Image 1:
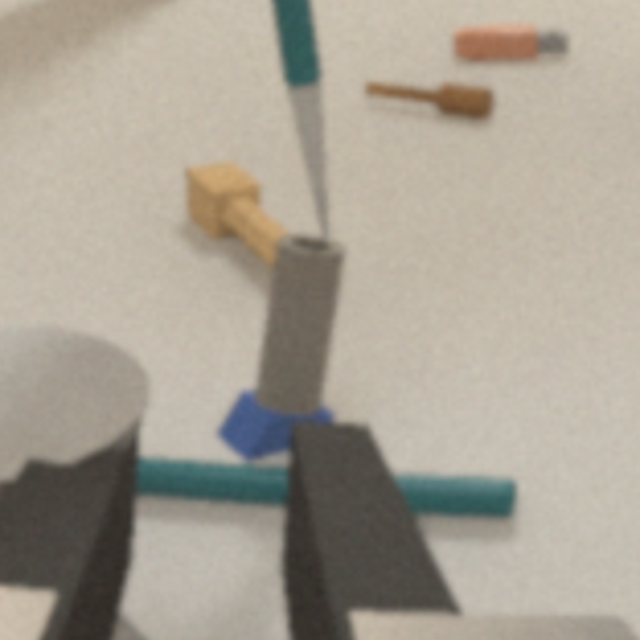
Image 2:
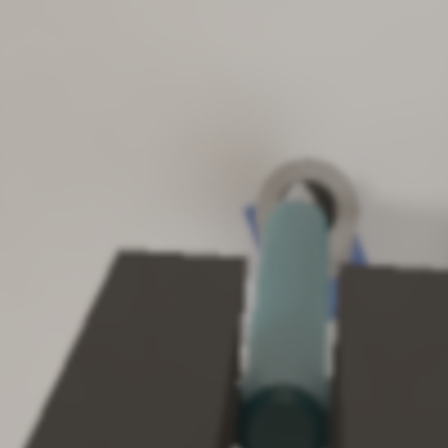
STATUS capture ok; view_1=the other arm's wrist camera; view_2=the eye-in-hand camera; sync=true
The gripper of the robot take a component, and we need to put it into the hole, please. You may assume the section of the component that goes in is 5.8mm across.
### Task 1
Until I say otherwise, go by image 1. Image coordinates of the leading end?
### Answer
(326, 236)
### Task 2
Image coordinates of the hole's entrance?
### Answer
(311, 244)
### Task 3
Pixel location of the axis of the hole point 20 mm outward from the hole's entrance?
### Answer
(329, 128)
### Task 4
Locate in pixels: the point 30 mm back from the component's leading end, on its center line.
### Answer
(300, 61)
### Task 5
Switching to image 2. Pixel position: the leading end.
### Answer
(299, 187)
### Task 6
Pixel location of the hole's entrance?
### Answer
(307, 210)
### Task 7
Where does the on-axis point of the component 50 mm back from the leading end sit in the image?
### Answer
(292, 278)
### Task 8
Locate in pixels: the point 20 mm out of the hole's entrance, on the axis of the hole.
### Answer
(308, 187)
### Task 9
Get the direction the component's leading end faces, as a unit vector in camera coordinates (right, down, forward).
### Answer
[-0.02, 0.06, 1.00]
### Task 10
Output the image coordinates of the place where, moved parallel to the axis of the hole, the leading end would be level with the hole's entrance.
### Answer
(299, 188)
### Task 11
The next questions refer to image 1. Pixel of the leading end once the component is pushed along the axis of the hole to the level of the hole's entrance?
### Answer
(324, 244)
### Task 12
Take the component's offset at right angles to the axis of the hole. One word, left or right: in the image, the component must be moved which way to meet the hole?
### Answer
left
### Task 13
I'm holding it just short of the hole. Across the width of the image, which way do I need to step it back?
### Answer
To the left.
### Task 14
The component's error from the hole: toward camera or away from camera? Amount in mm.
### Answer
Away from camera, 1.4 mm.
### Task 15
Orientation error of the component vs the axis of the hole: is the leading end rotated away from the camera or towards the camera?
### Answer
Away
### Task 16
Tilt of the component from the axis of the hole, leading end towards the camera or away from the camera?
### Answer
Away
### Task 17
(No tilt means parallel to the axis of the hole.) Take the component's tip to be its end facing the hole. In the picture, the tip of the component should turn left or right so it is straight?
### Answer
left
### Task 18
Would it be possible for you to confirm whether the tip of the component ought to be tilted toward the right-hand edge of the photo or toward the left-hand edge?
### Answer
It ought to be tilted toward the left-hand edge.
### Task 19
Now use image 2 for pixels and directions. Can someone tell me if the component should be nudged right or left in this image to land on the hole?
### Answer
It should be nudged right.
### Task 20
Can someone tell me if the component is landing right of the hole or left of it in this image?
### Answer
It's landing left of it.
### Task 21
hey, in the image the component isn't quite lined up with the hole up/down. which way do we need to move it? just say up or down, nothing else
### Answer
down
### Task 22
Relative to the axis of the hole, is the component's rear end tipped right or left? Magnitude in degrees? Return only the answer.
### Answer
Left, 1 degree
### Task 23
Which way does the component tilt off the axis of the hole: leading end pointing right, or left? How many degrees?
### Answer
Right, 1 degree
